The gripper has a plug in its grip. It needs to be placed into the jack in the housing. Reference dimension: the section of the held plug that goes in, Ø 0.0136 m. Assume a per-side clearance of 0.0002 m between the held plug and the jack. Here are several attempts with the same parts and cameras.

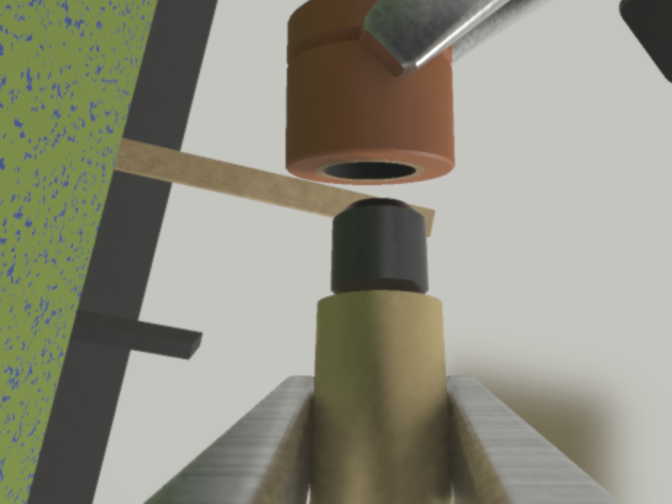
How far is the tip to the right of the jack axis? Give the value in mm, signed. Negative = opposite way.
1.3

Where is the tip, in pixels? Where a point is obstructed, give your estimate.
(378, 210)

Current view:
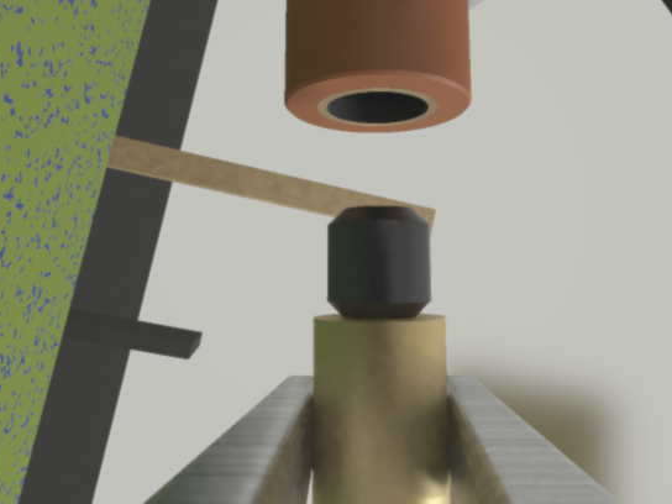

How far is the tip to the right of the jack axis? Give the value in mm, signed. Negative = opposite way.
0.0

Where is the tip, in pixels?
(378, 210)

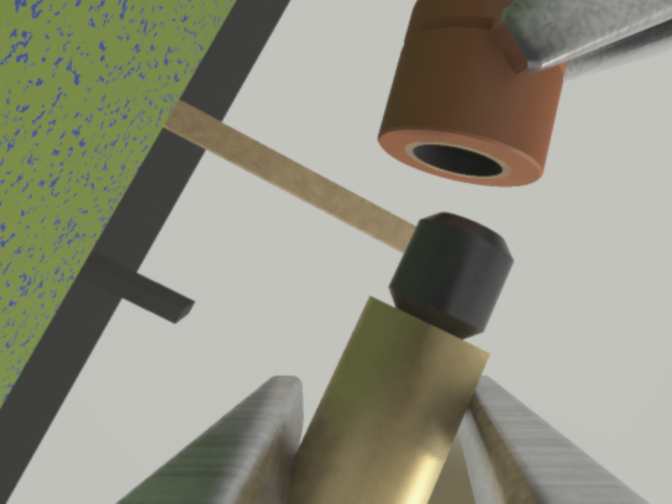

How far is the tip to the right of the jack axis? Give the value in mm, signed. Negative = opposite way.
4.2

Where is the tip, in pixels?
(471, 227)

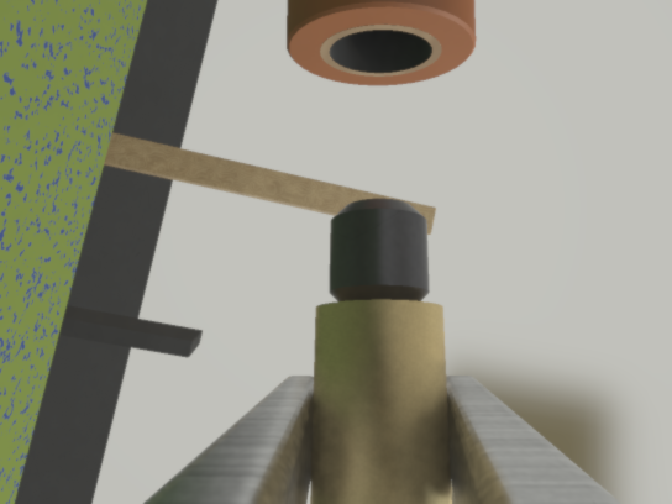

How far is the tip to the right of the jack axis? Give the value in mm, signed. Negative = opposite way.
-0.5

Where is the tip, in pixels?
(378, 208)

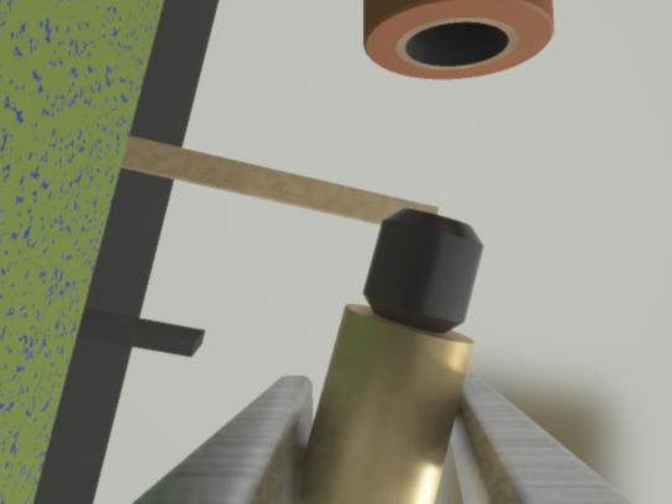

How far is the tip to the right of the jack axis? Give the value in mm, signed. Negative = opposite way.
-3.2

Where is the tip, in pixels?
(436, 218)
